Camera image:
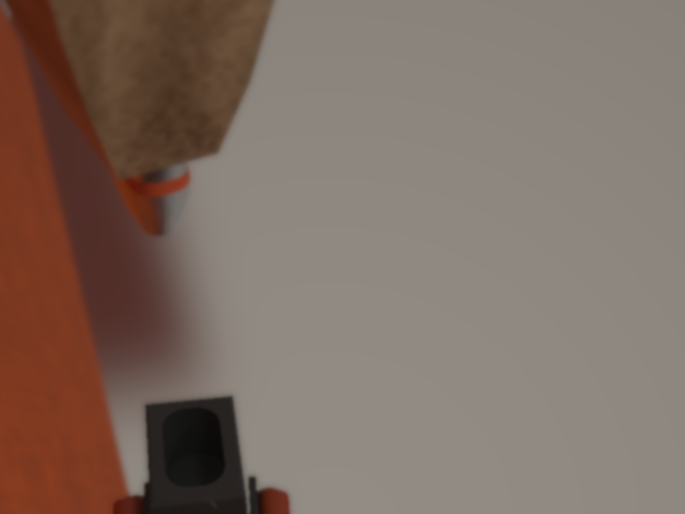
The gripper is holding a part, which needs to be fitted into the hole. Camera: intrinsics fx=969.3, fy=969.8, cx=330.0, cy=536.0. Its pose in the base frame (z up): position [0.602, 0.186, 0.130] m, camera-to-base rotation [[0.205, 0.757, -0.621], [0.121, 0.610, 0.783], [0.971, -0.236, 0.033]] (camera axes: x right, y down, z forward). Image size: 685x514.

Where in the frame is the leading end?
(152, 215)
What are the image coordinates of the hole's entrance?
(193, 445)
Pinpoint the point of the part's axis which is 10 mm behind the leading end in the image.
(133, 87)
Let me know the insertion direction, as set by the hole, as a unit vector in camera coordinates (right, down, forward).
[-0.01, 0.64, 0.77]
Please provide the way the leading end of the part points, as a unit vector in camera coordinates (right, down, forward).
[-0.01, 0.64, 0.77]
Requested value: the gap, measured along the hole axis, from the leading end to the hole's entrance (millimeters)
25.4 mm
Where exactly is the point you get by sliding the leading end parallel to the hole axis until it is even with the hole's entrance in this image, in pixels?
(187, 446)
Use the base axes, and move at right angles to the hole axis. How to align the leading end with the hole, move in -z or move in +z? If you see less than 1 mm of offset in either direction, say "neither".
neither
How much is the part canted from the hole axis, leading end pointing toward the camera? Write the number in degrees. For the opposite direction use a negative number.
0
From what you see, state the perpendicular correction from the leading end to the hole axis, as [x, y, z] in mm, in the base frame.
[0.1, 0.1, 0.6]
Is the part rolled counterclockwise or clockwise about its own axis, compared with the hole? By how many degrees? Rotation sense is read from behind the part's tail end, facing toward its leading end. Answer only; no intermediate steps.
Counterclockwise, 20°
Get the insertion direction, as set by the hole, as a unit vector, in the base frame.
[0.00, 0.99, -0.13]
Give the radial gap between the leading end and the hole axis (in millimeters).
0.6 mm
